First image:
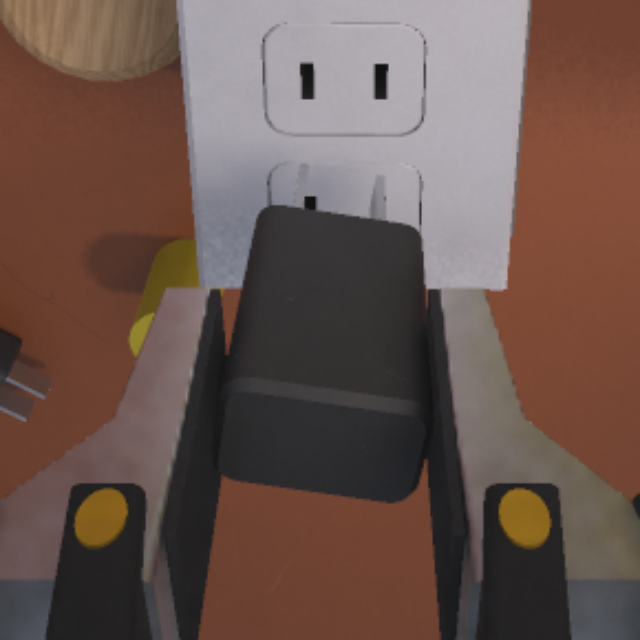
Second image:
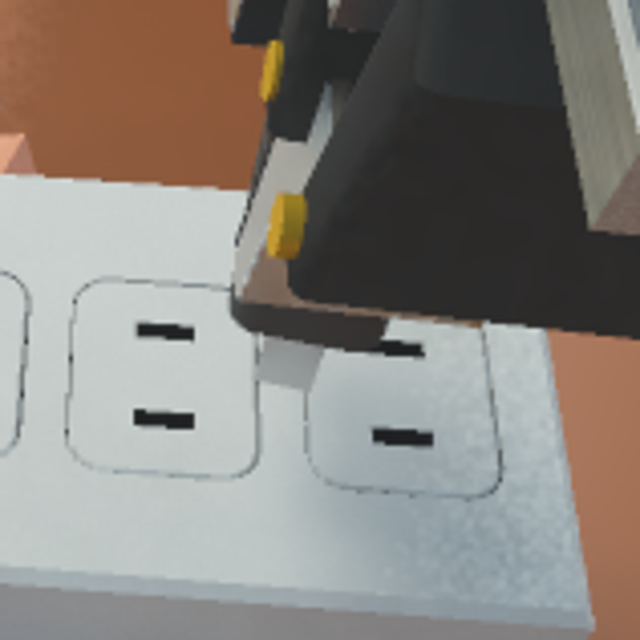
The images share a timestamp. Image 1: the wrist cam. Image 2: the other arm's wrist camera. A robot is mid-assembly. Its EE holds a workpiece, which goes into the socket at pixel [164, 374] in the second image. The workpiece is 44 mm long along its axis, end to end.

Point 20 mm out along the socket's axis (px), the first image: (340, 157)
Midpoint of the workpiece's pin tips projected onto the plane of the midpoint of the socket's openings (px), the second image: (273, 386)
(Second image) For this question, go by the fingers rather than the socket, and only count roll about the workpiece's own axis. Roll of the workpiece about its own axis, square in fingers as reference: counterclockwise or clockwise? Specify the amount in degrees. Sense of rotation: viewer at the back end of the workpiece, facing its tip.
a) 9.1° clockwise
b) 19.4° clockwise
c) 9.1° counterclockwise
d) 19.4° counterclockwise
a
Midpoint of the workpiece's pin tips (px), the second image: (289, 336)
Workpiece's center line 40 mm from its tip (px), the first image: (322, 413)
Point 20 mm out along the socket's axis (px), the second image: (185, 270)
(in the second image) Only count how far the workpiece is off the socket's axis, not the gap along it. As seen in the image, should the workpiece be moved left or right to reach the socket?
Left
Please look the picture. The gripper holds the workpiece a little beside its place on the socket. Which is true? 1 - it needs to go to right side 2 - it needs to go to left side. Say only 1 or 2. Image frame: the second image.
2
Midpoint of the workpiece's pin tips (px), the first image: (340, 183)
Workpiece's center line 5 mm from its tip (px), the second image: (297, 311)
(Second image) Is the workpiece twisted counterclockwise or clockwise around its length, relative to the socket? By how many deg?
Clockwise, 9.0°
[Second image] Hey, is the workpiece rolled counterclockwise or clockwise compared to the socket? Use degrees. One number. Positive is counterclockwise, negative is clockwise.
-9.0
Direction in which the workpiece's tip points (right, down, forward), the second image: [-0.01, 0.55, 0.84]
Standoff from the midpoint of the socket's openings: 10.1 mm
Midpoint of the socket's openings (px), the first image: (344, 81)
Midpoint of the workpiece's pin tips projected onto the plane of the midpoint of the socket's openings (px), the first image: (341, 144)
